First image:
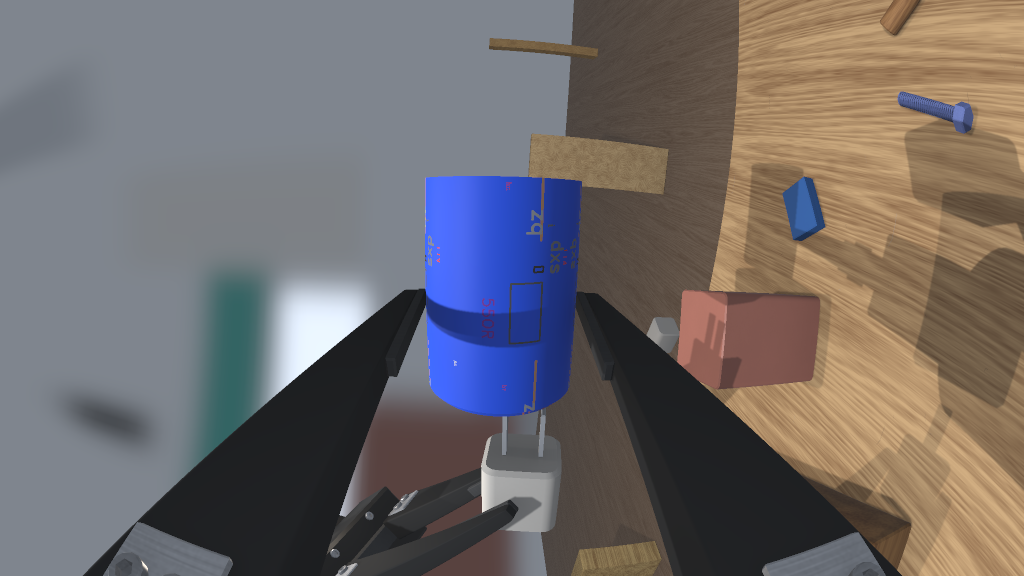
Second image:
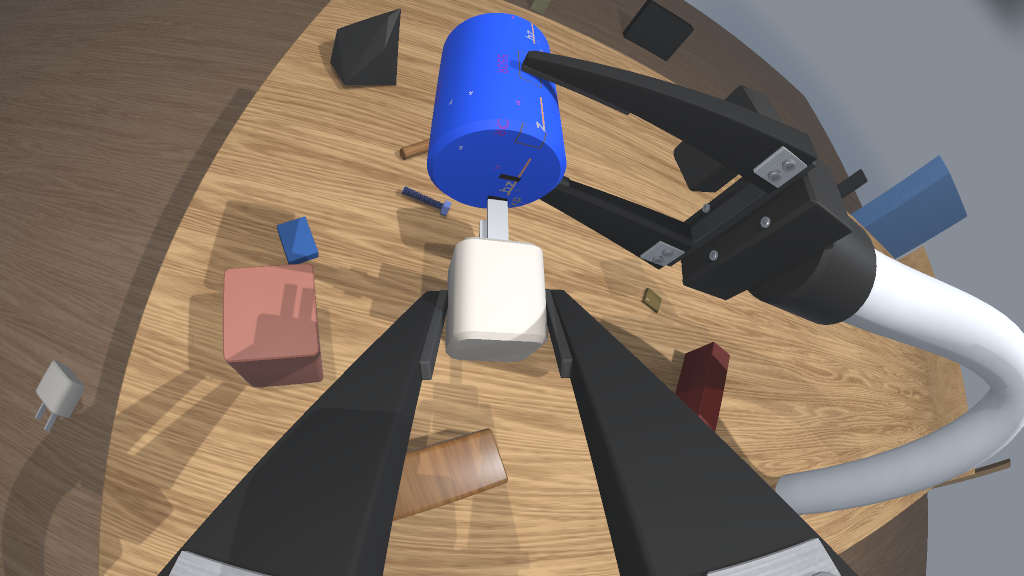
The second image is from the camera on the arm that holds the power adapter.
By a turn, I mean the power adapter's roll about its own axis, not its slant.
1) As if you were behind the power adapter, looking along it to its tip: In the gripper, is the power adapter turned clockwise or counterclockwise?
clockwise
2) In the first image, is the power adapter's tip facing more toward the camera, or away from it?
toward
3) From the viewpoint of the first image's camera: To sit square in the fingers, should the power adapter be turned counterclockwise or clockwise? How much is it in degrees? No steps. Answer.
13.2° clockwise
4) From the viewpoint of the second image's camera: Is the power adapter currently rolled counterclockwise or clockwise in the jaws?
clockwise
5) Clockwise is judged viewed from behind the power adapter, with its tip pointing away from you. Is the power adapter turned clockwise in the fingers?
yes
